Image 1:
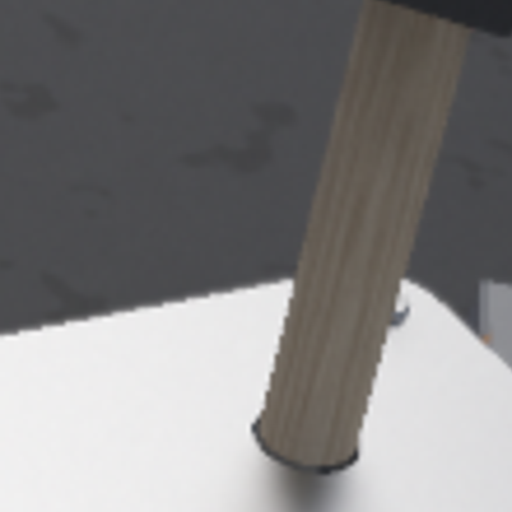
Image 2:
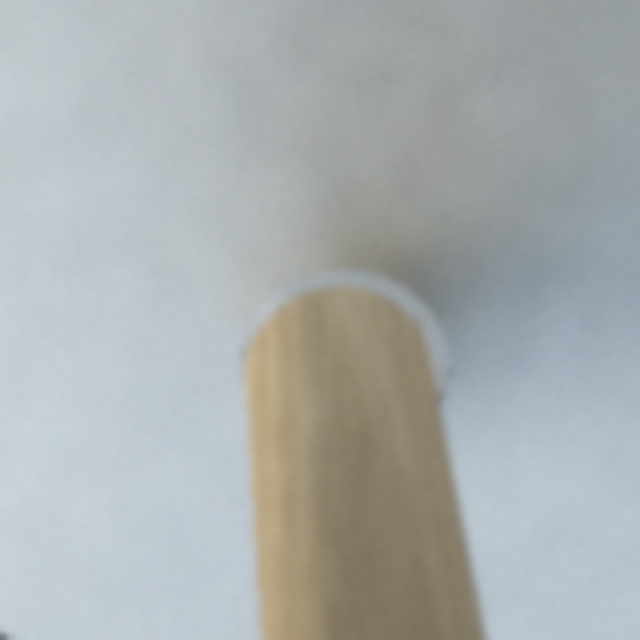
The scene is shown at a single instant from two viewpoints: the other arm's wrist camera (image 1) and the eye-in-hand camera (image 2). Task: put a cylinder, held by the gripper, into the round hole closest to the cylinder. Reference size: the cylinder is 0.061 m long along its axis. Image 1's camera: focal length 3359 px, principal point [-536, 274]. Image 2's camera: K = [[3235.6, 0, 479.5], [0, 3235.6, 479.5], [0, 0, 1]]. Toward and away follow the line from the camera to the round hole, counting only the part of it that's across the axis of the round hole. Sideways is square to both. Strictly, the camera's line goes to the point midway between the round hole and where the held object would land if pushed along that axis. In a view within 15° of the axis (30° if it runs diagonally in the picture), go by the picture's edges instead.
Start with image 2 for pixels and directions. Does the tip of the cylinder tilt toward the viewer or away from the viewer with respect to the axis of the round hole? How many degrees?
away, 1°
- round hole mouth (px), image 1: [306, 439]
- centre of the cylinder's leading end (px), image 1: [308, 432]
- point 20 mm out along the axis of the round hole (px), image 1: [374, 194]
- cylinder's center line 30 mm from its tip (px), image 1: [401, 75]
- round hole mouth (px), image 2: [346, 367]
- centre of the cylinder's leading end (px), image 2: [338, 373]
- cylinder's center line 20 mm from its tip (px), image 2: [371, 630]
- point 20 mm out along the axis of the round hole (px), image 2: [319, 624]
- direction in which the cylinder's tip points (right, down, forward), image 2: [-0.09, -0.41, 0.91]
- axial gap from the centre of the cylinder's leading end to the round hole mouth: 0.5 mm
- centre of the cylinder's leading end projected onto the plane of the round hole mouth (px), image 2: [339, 368]
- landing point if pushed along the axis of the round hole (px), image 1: [307, 437]
